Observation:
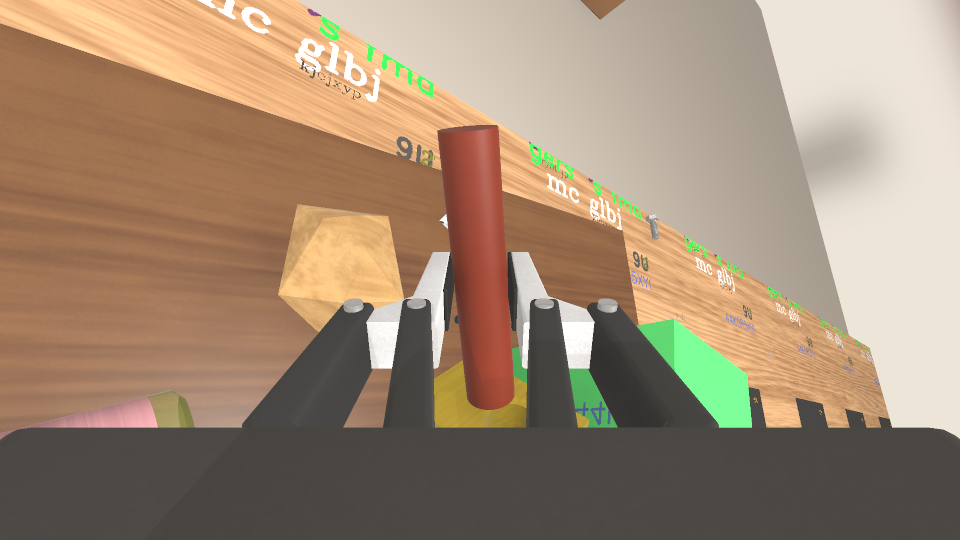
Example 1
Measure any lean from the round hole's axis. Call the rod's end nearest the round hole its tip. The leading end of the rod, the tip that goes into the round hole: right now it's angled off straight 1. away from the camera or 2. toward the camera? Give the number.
2

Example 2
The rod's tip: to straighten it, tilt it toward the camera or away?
Away, by 2.5°.

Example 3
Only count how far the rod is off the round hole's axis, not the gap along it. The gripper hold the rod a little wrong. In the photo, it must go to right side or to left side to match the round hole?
Right side

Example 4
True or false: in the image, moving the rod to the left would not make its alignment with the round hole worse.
False

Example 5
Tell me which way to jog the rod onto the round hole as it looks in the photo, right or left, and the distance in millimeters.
Right, 9 millimeters

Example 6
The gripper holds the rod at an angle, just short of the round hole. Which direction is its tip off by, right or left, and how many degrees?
Right, 8.2 degrees

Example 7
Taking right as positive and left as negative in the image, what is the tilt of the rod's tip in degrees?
8.2°

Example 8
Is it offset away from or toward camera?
Away

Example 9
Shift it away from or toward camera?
Toward

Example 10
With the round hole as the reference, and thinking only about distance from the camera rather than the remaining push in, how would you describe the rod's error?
Further from the camera than the target
